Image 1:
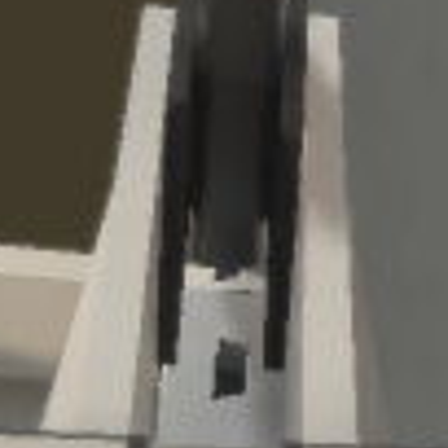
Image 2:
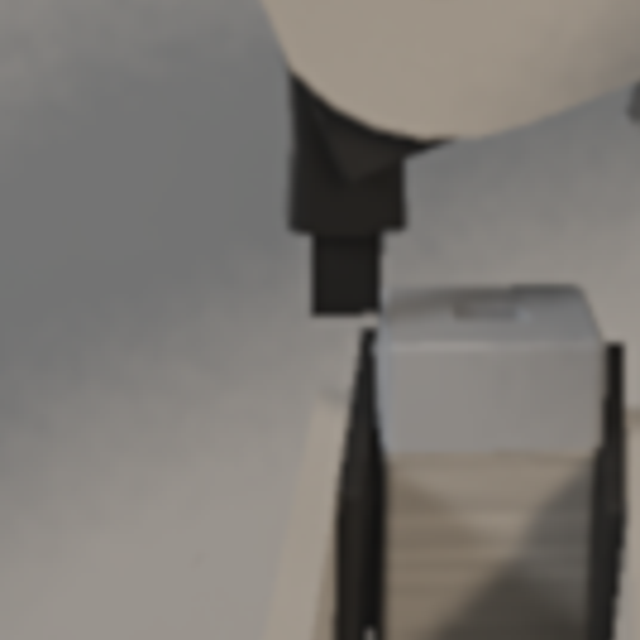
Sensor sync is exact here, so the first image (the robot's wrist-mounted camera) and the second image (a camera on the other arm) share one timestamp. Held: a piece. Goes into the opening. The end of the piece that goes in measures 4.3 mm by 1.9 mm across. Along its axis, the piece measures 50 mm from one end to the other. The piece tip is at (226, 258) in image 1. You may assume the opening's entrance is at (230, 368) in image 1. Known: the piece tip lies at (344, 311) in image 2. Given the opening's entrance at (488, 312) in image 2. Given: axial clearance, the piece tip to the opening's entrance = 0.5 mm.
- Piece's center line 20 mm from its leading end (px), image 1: (233, 136)
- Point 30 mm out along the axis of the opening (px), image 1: (243, 188)
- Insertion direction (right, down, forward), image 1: [-0.07, 0.61, 0.79]
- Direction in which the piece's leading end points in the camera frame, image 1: [-0.07, 0.61, 0.79]
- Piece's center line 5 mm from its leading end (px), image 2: (345, 231)
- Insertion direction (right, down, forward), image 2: [-0.05, 0.95, 0.30]
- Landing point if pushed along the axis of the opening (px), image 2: (344, 319)
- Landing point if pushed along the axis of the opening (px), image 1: (226, 260)
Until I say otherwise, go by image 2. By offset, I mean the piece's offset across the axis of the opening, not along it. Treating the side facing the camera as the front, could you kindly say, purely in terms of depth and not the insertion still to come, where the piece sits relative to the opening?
In front of it
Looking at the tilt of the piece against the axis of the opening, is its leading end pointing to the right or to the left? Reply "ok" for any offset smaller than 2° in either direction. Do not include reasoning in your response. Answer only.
ok
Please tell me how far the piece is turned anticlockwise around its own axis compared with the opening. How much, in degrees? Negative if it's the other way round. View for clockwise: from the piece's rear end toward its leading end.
2
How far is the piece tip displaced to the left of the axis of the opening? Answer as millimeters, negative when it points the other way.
8.7
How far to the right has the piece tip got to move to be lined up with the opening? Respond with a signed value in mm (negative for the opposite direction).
8.7
